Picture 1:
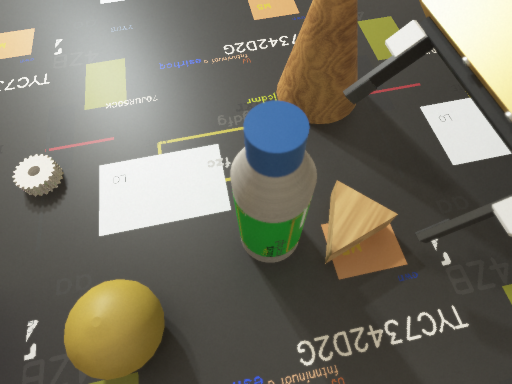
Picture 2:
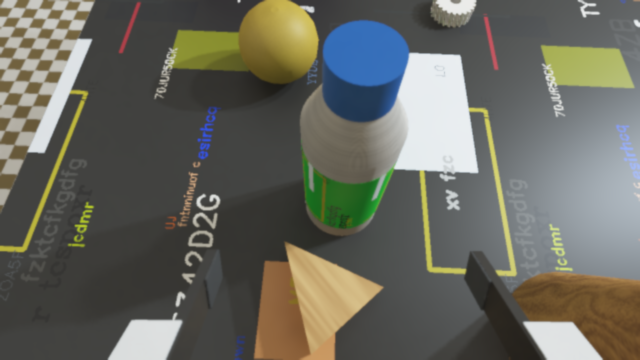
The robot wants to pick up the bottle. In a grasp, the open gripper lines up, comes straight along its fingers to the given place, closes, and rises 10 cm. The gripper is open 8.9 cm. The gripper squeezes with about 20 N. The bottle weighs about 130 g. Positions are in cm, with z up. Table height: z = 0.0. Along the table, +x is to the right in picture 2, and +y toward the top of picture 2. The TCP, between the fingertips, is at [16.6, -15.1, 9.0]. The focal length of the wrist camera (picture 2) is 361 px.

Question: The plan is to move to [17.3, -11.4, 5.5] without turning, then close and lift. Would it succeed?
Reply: No.

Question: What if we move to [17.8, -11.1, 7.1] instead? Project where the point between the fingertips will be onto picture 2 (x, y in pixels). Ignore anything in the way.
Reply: [364, 183]

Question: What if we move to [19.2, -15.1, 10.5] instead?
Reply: [427, 254]

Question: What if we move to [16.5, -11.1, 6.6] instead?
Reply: [336, 189]

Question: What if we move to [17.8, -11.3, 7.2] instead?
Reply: [366, 187]
